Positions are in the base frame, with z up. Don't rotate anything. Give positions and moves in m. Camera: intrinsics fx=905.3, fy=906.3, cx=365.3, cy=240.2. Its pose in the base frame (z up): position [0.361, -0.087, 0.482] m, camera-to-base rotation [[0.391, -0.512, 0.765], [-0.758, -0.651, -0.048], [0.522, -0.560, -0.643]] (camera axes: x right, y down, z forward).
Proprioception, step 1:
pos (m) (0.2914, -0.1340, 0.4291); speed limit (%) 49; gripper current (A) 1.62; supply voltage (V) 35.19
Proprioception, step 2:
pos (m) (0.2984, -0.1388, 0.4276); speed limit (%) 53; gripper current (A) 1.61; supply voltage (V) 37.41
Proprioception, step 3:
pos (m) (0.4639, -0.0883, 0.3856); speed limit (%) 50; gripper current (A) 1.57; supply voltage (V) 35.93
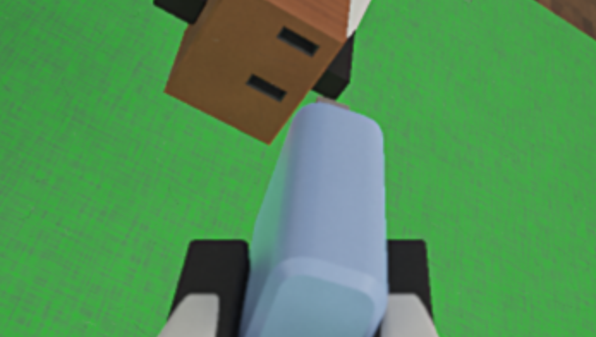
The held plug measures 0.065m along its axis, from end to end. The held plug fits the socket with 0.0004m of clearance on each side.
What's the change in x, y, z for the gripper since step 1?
(0.1725, 0.0457, -0.0435)
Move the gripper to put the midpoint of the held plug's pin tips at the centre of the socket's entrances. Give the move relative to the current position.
(0.0041, 0.0141, 0.0026)
